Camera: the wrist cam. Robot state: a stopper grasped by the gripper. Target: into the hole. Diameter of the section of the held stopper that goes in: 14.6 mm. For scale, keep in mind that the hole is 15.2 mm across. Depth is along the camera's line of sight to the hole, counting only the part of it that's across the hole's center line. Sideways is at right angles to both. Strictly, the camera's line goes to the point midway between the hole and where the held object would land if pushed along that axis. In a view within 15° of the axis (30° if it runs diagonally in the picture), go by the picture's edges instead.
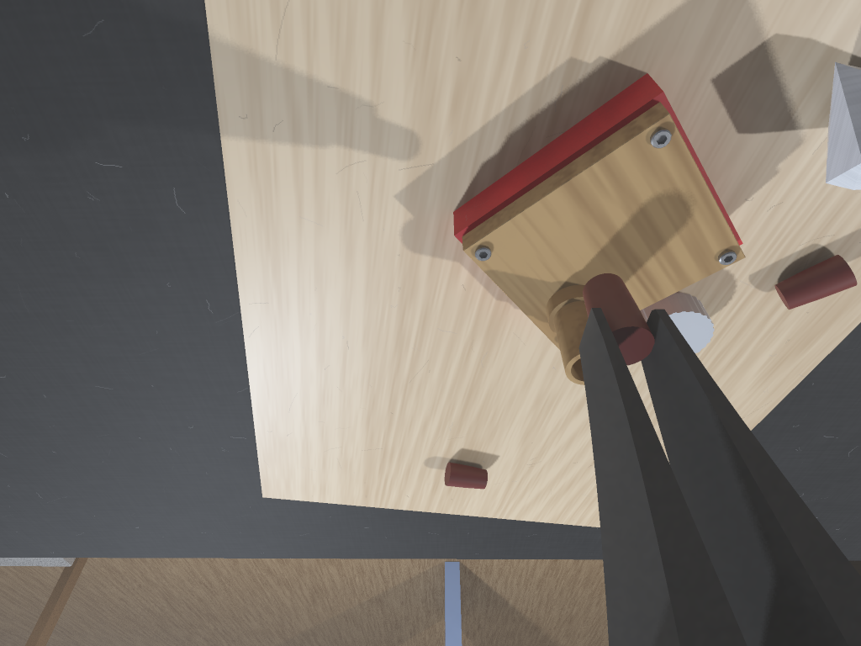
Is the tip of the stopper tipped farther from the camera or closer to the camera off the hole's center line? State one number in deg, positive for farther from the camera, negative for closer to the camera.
+2

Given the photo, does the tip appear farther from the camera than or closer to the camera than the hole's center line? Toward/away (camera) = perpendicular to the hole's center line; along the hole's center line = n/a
closer

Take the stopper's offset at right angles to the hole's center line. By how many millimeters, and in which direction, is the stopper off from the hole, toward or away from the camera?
38.0 mm toward the camera

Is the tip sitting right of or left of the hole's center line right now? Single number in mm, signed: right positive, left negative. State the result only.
+11.5

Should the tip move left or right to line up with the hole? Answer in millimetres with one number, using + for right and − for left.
-11.5
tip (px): (603, 289)
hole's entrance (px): (591, 368)
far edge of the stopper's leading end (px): (607, 304)
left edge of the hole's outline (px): (571, 373)
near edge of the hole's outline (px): (587, 355)
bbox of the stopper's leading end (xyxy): [582, 273, 624, 305]
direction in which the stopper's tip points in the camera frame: [0.01, -0.66, 0.75]
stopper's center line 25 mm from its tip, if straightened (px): (623, 346)
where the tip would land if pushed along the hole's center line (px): (602, 286)
